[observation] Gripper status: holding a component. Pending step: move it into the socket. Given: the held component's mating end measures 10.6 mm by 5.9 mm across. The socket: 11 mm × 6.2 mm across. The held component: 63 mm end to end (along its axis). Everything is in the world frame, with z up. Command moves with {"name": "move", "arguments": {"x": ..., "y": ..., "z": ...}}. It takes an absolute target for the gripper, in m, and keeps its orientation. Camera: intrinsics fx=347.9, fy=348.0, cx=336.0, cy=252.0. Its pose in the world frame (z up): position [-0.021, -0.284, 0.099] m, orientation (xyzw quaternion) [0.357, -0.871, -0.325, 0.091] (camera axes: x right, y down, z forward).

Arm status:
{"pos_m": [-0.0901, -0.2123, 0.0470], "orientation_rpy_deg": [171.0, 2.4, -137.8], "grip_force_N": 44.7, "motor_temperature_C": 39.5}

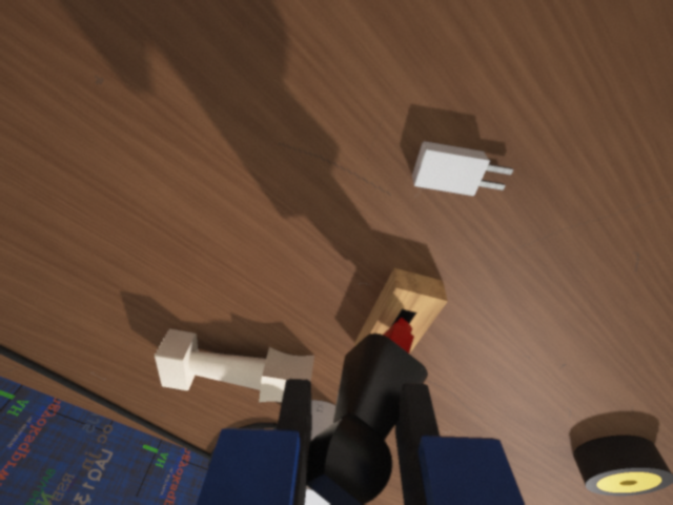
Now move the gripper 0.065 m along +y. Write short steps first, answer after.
Now at [-0.0901, -0.2123, 0.0470]
Move by [0.0000, 0.0650, 0.0000]
x: -0.0901 + 0.0000 = -0.0901
y: -0.2123 + 0.0650 = -0.1473
z: 0.0470 + 0.0000 = 0.0470
Answer: {"name": "move", "arguments": {"x": -0.0901, "y": -0.1473, "z": 0.0470}}
